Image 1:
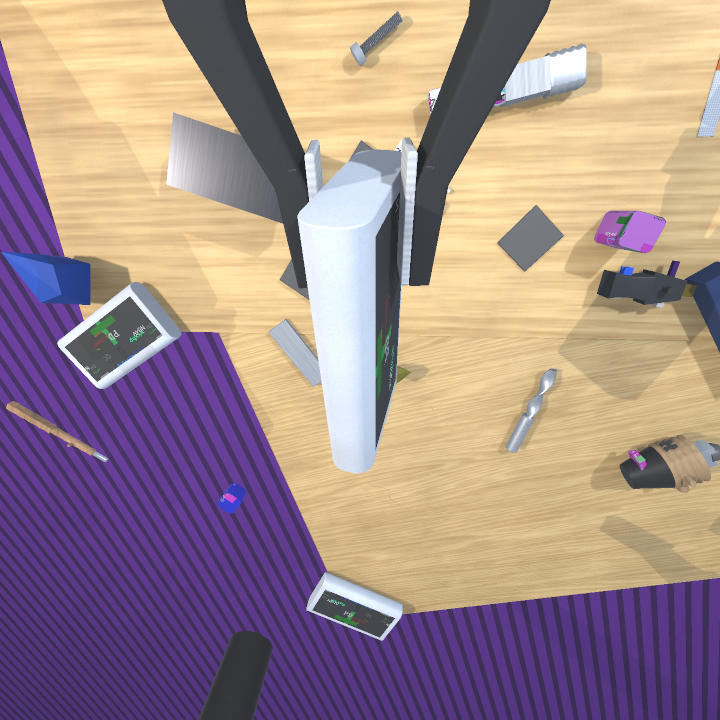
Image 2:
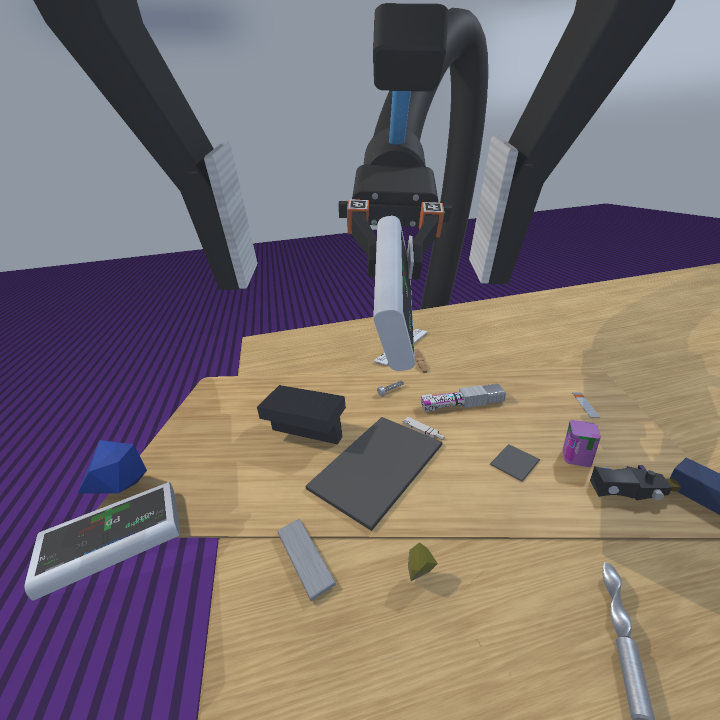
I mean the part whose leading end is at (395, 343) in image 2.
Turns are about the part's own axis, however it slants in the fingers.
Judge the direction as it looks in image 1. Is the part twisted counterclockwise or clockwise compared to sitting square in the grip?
clockwise

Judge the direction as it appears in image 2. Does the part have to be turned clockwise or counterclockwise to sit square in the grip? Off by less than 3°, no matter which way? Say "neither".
clockwise
